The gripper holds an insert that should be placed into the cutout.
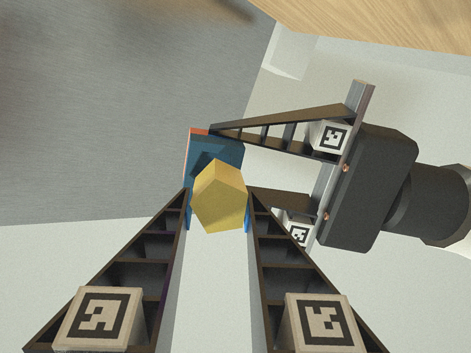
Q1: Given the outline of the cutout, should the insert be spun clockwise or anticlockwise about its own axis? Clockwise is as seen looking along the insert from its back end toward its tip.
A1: anticlockwise
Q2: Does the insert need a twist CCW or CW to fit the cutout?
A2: It needs a 16° twist CCW.
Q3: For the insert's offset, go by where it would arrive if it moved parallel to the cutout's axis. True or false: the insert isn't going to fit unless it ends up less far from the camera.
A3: True
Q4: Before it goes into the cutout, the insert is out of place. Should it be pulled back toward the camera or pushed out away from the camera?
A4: Pulled back
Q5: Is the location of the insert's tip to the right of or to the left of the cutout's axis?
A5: right
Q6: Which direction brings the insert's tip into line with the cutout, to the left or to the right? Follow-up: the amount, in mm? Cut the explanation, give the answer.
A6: 2 mm left
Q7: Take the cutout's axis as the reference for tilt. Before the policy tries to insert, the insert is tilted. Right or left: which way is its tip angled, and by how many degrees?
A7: Right, 2 degrees
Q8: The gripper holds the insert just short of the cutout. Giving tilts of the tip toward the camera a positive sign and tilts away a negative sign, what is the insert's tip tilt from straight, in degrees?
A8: -13°
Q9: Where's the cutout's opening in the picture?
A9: (213, 170)
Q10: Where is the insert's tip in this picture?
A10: (219, 180)
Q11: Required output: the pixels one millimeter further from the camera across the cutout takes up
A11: 1.5
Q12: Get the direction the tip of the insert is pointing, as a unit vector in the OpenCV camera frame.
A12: [-0.04, -0.26, 0.96]
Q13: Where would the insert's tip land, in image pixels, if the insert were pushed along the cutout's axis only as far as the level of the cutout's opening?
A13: (217, 172)
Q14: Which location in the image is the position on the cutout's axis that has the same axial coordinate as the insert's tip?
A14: (214, 178)
